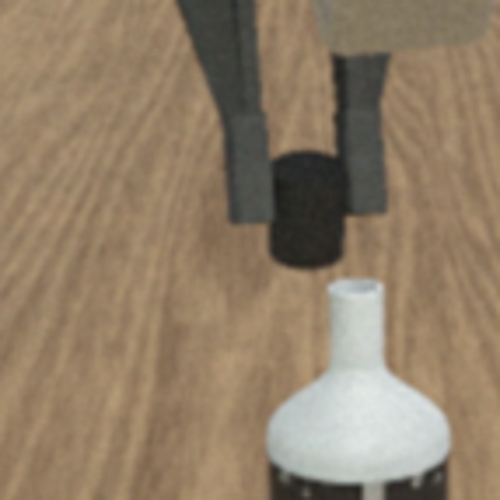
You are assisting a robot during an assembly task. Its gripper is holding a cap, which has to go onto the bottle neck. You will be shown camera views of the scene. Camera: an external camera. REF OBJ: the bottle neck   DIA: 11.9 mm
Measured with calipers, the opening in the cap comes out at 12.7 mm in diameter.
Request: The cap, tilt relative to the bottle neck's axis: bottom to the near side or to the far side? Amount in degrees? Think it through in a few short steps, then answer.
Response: If it were straight, the cap would be seen about 73° from end-on
It's seen about 60° from end-on
Its top leans 73 - 60 = 13° to the near side, so its bottom points to the far side
Answer: 13 degrees to the far side

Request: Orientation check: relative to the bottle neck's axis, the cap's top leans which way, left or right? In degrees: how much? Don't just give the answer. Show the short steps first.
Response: Bottom at x=306, y=251
20 mm back along its center line: x=307, y=168
If it were straight, that would be at x=304, y=161
The difference has a component of 3.7 px right
At about 4.74 px/mm, that's 3.7 / 4.74 = 0.8 mm
Its top leans asin(0.8 / 20) = 2° that way, so its bottom points left
Answer: 2 degrees right
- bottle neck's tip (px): x=355, y=287
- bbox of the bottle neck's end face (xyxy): [329, 278, 382, 295]
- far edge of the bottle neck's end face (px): x=355, y=278
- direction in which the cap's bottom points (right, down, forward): [-0.04, 0.82, 0.58]
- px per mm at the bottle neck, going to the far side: 1.4
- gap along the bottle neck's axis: 9.8 mm
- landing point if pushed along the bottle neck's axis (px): x=307, y=294
